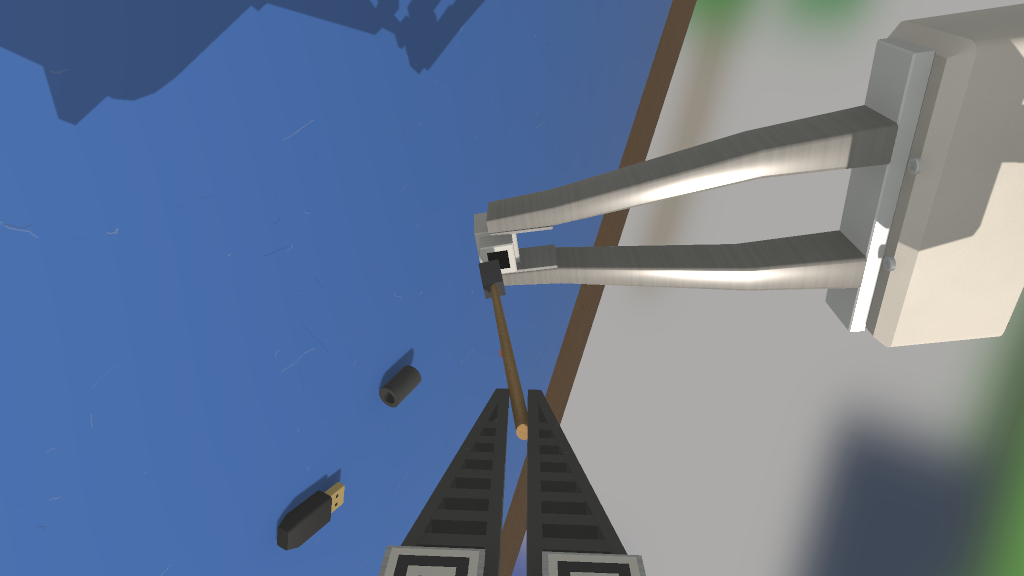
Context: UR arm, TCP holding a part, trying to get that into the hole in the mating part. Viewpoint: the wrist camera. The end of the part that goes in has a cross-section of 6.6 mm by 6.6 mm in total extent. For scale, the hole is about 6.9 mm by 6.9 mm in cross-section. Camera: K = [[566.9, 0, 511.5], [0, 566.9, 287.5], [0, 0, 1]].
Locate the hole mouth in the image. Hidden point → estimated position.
(498, 260)

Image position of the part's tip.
(489, 267)

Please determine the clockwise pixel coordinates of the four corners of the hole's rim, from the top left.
(486, 253), (507, 250), (510, 267), (490, 270)

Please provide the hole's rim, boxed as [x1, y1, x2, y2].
[486, 250, 510, 270]

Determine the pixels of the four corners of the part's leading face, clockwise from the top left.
(478, 263), (498, 258), (500, 272), (481, 276)

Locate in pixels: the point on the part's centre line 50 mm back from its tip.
(516, 398)

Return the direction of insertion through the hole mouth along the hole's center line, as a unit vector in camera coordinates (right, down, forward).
[-0.06, -0.54, 0.84]

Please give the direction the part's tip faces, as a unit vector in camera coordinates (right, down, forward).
[-0.17, -0.73, 0.66]

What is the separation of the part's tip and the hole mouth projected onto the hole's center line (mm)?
3.5 mm

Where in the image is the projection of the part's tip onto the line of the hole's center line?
(499, 265)

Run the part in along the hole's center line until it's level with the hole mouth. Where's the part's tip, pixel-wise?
(489, 262)

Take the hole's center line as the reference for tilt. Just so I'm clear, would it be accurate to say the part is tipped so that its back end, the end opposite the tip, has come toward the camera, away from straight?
No

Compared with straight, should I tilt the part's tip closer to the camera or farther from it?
Farther from the camera.

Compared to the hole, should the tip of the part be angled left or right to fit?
Right.

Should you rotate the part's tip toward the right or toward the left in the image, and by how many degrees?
Toward the right, 6°

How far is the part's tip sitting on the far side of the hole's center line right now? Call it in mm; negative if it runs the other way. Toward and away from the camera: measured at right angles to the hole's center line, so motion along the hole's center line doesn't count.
0.5

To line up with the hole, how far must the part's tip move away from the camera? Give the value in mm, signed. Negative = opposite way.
-0.5

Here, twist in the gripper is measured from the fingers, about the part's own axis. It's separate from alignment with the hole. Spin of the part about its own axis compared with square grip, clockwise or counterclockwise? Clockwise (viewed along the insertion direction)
counterclockwise
